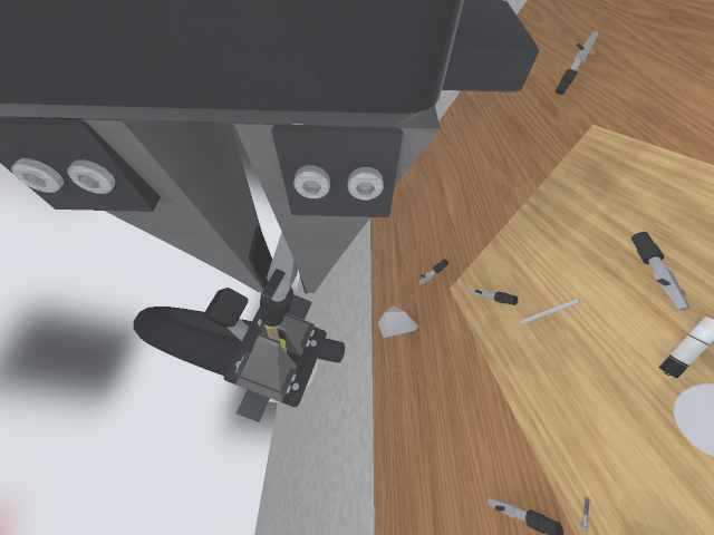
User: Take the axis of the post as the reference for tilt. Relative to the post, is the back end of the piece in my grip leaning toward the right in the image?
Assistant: Yes
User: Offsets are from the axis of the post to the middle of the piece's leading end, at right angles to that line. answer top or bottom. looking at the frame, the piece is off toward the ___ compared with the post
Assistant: top
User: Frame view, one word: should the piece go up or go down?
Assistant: down
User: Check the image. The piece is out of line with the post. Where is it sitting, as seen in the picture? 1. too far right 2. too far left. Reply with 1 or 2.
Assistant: 1
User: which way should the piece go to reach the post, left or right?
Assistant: left
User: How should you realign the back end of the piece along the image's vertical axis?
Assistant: Tilt it down
